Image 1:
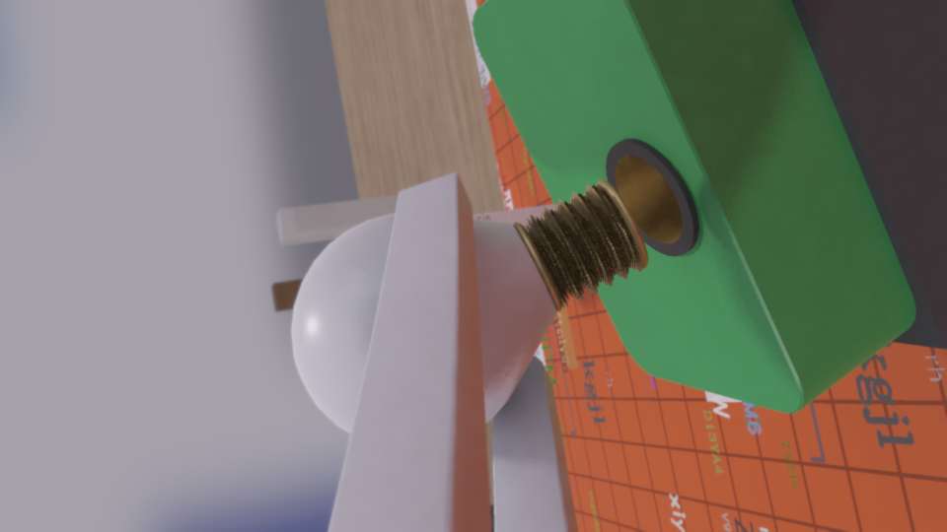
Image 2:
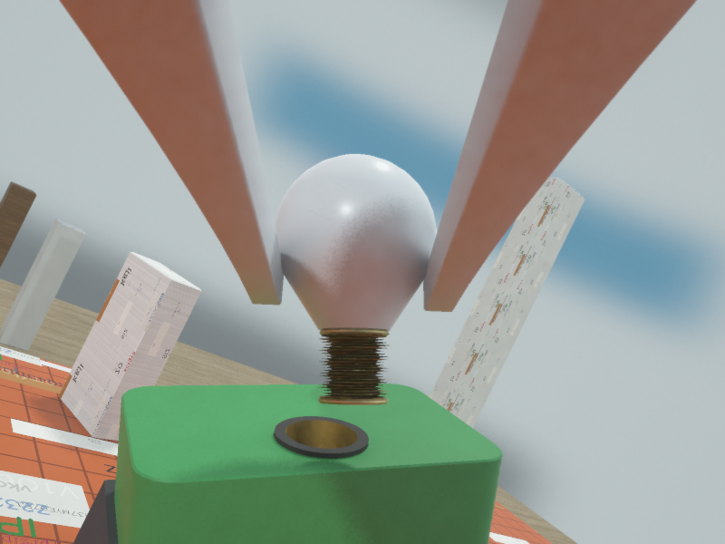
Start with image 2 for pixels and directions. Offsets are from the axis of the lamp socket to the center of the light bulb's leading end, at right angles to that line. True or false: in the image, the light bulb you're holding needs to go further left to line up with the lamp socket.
True
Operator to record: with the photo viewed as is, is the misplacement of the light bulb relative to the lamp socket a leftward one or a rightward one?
Rightward
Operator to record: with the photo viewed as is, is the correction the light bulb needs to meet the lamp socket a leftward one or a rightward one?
Leftward
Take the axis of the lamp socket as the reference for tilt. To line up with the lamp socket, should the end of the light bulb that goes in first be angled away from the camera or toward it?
away
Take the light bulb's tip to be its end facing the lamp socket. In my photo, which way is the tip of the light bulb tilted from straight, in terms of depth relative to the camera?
Toward the camera
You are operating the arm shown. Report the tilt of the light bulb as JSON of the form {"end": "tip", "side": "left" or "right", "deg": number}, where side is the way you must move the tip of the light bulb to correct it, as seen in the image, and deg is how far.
{"end": "tip", "side": "left", "deg": 6.1}
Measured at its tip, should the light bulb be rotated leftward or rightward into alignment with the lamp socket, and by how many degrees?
Leftward, 6.1°
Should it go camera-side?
No.
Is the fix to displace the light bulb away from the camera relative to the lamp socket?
Yes
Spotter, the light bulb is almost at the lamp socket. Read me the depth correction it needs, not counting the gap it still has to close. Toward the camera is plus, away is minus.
-11 mm
